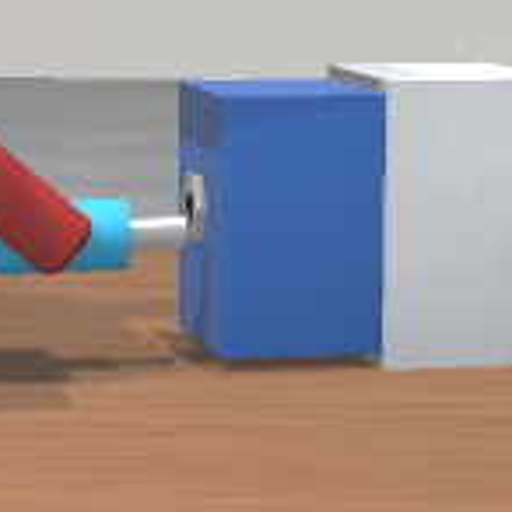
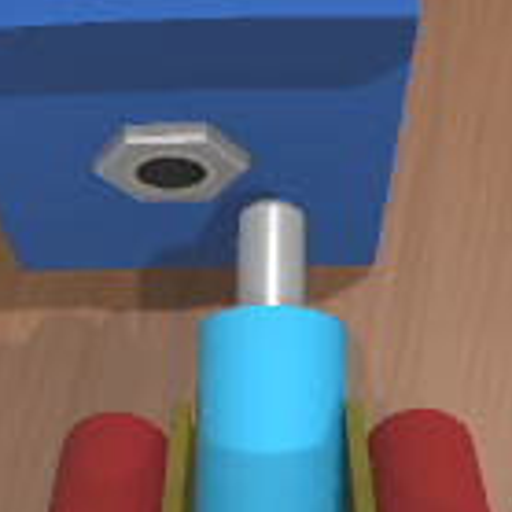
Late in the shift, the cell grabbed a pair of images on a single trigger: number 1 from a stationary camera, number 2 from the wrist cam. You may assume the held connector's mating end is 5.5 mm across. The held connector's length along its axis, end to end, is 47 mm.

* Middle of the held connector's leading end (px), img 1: [188, 231]
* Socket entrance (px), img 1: [189, 206]
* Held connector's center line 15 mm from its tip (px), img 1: [101, 235]
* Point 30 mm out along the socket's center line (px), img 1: [18, 210]
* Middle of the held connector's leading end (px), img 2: [271, 208]
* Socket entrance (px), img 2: [170, 173]
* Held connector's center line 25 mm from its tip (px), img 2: [268, 497]
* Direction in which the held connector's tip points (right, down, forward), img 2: [0.01, -0.98, 0.19]
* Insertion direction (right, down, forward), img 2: [-0.01, -0.98, 0.22]
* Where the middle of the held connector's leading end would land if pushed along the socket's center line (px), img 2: [271, 188]
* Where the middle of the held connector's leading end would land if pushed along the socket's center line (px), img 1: [200, 230]
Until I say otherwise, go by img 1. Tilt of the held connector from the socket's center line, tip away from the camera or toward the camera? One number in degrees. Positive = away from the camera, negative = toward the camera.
-1
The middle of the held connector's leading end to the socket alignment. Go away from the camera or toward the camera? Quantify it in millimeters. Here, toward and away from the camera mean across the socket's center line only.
Away, 7.9 mm
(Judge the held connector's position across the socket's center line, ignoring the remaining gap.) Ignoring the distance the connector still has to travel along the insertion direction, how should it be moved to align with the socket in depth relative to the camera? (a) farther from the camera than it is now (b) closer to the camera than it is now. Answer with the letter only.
a
